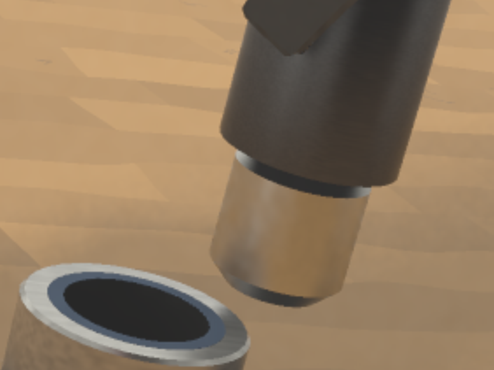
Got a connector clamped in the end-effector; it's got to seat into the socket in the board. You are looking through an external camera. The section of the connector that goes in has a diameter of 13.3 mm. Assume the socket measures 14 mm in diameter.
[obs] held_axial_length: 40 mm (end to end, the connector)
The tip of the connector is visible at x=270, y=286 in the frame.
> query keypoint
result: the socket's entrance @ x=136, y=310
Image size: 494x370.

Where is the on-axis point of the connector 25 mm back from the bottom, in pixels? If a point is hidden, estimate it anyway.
x=340, y=39

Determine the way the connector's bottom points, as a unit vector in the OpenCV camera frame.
[-0.24, 0.89, 0.39]

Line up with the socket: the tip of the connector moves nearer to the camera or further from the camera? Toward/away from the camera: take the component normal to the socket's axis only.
nearer

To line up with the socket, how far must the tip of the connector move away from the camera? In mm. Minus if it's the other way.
-9.4

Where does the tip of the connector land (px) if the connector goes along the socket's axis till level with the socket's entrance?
x=265, y=307

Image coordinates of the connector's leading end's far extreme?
x=273, y=271

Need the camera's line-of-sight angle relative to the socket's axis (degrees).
69°

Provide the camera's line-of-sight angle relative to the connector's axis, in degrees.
70°

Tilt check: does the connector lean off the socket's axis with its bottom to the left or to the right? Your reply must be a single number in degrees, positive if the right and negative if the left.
0

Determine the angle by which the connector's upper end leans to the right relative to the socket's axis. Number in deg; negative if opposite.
0

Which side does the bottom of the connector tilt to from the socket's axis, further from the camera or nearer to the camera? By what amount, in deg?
0°

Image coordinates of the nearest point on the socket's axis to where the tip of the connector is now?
x=142, y=288

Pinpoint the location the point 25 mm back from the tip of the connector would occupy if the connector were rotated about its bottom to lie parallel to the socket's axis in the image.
x=339, y=38

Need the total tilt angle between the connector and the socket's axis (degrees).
0°
